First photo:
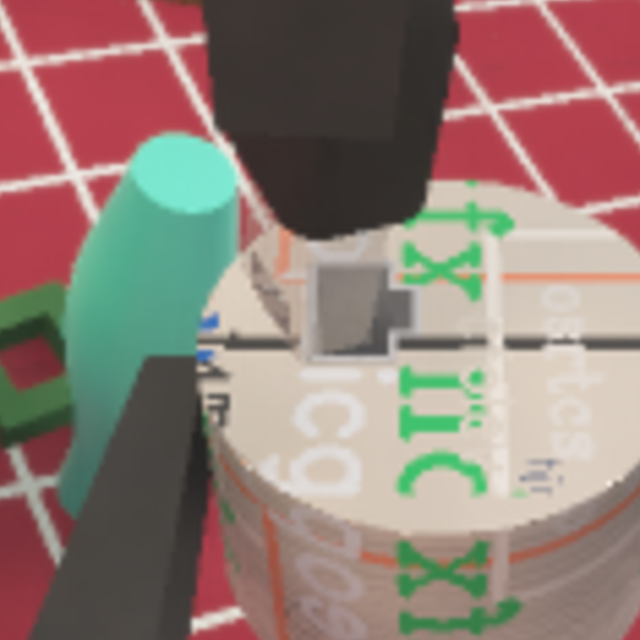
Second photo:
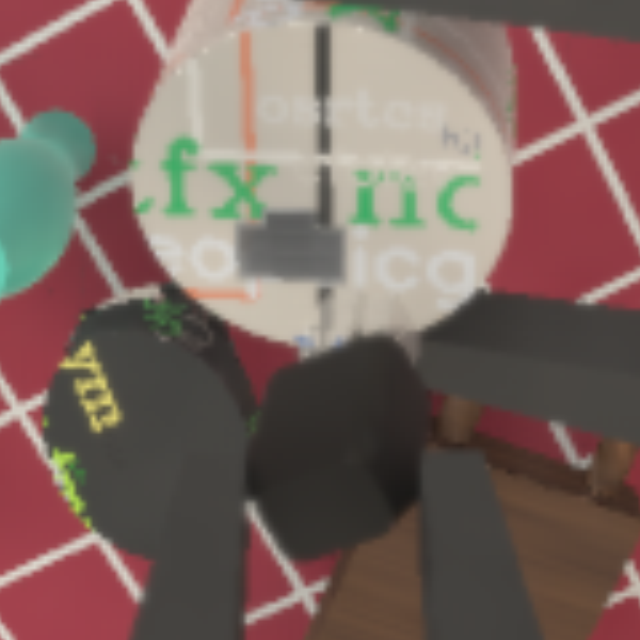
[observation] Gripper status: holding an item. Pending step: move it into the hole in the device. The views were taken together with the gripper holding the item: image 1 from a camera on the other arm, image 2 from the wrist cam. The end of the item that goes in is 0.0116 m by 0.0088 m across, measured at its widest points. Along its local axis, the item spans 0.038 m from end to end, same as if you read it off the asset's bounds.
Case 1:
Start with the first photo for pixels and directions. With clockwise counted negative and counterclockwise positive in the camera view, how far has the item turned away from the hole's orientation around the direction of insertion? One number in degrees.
+27.4°
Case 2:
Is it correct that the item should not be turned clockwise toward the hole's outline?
No
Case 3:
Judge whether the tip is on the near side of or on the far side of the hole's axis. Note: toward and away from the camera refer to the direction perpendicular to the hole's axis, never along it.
Near side
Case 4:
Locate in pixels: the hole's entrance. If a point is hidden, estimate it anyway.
(351, 310)
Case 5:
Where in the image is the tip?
(303, 306)
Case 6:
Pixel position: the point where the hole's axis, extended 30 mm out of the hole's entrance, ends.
(339, 45)
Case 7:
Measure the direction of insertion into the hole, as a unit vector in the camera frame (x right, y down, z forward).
[0.00, 0.73, 0.69]
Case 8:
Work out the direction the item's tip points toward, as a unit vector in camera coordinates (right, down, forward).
[-0.15, 0.73, 0.67]
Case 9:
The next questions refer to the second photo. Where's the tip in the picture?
(362, 329)
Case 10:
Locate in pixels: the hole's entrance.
(290, 252)
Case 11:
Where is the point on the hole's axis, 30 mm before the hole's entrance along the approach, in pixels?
(255, 412)
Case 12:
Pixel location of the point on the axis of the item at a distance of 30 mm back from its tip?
(333, 470)
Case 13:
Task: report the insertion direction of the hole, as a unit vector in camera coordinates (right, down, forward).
[0.13, -0.60, 0.79]
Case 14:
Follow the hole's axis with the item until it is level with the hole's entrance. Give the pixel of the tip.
(369, 280)
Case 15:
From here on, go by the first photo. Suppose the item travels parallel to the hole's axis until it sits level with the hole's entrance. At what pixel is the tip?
(309, 386)
